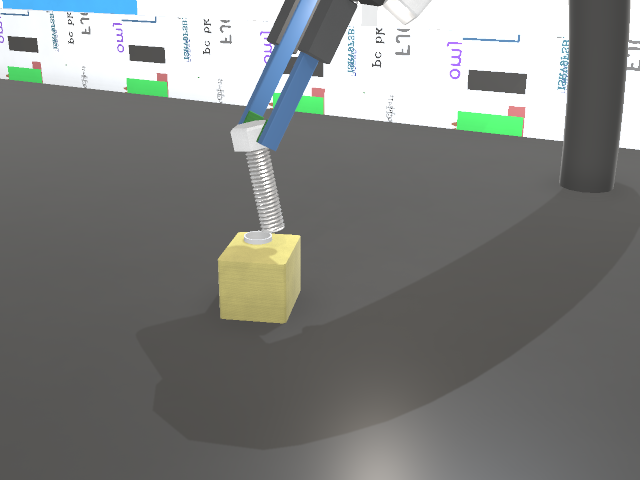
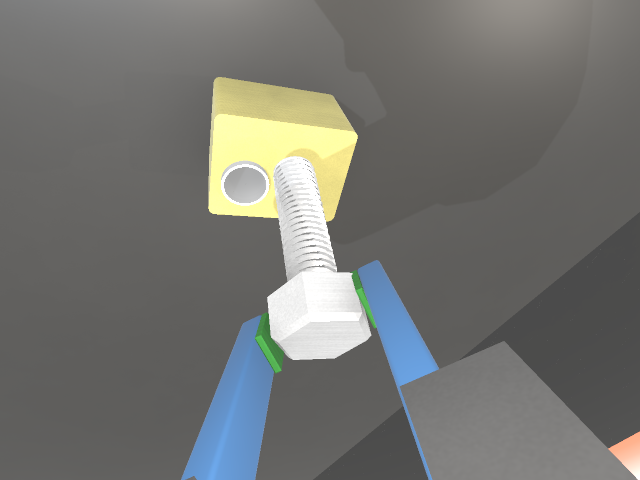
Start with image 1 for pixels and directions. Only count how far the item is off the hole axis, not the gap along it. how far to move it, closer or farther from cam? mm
farther, 23.2 mm
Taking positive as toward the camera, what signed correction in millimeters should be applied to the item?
-23.2 mm
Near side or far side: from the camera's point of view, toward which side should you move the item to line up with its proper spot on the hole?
Far side
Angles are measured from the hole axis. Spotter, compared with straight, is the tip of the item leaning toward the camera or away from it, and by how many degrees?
Toward the camera, 2.3°
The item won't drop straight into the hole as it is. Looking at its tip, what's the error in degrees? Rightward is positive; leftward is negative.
+10.2°
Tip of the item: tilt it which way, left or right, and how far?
10.2° to the left
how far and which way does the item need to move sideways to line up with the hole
12.9 mm left
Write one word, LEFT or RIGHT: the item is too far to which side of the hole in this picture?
RIGHT
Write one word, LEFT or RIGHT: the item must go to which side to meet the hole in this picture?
LEFT
